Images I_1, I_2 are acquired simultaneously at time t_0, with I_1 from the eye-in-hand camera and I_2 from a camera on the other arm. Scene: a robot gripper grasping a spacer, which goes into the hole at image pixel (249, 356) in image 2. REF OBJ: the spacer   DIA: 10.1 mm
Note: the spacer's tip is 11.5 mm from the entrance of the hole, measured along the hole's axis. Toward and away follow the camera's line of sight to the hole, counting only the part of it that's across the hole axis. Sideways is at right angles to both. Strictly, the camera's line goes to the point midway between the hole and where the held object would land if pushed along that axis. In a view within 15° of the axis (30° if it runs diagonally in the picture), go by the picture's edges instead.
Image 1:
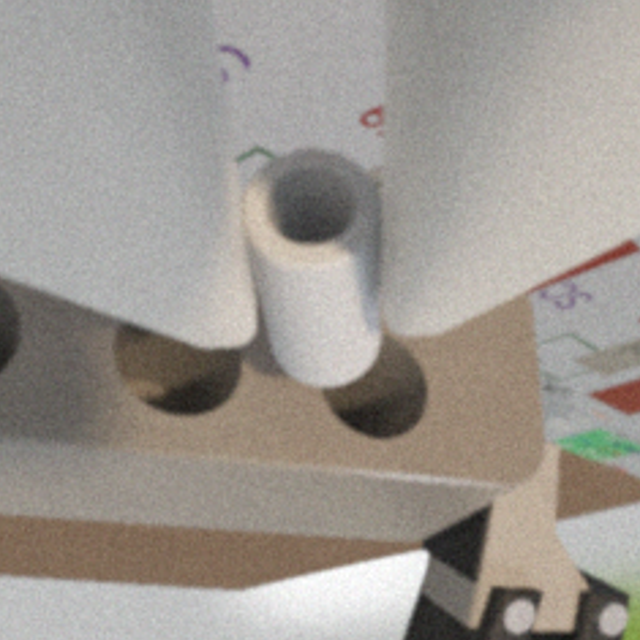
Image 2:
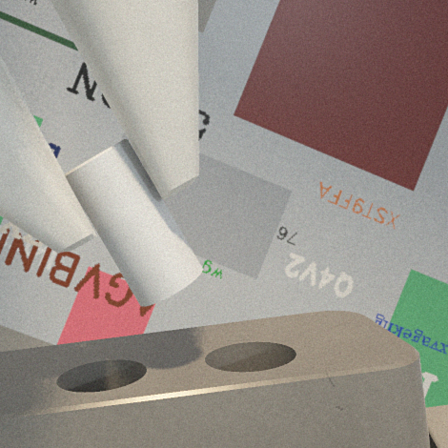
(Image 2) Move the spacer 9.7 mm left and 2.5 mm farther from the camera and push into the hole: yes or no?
No. That move goes the wrong way. Swing the spacer's back end 23° right and 3° farther from the camera, pivoting on its tip. Shift the spacer 9.7 mm right and 2.5 mm farther from the camera. Then slide it straight in.
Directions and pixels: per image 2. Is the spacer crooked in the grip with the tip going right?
yes
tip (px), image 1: [325, 336]
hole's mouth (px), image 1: [375, 383]
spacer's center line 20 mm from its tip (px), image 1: [311, 212]
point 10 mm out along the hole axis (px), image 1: [414, 345]
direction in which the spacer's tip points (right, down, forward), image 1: [-0.02, 0.27, 0.96]
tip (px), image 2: [171, 286]
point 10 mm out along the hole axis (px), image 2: [241, 285]
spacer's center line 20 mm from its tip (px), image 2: [98, 161]
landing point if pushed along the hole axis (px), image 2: [181, 368]
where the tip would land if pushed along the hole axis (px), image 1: [287, 383]
